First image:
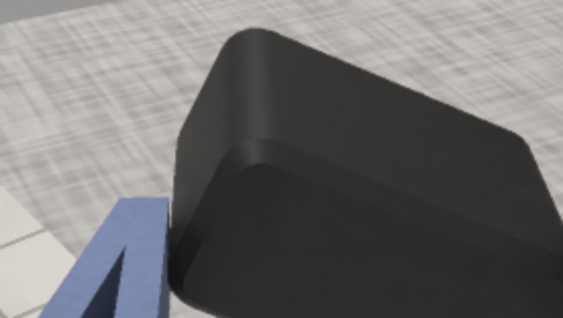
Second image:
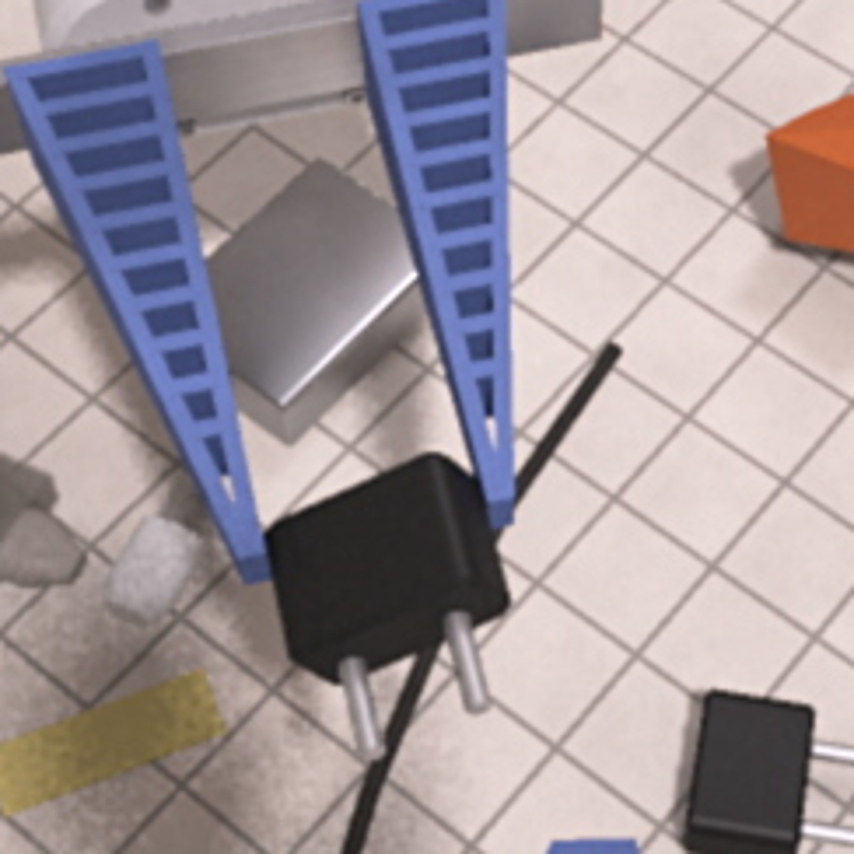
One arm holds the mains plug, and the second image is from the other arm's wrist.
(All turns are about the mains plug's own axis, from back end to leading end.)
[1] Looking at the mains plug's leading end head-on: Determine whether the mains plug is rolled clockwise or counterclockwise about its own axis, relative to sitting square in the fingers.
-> counterclockwise
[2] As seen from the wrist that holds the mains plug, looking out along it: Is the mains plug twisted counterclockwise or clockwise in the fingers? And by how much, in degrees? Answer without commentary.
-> clockwise, 24°
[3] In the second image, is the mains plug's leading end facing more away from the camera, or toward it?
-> toward
